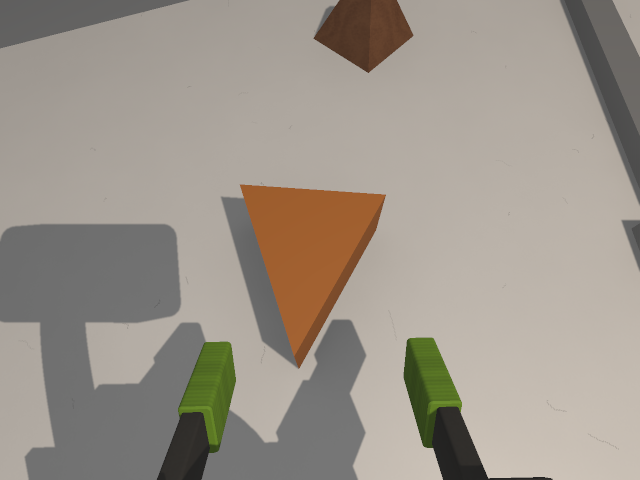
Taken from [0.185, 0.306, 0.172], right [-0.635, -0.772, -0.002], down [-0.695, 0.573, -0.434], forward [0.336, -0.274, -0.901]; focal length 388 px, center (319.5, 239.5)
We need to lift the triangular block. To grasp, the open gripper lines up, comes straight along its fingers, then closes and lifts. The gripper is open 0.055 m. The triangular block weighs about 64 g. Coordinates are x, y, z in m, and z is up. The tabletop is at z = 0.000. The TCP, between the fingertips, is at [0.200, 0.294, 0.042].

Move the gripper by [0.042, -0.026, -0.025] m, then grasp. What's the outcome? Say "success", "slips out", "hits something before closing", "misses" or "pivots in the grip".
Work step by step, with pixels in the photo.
Open fingertips: [241, 253] and [367, 251]
Their height above the table: 0.017 m
Way in: clear.
The fingers overlap it by 0.034 m from their tips.
Width at the pads: 0.045 m
Once gripped, the pads press on it about 25° from head-on.
Weight: about 64 g
Center of mass: [308, 254]
The pads can hold that.
Answer: success

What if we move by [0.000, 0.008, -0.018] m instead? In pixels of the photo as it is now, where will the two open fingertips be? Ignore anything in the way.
[224, 384] and [378, 381]

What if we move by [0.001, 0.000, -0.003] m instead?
[234, 361] and [401, 358]
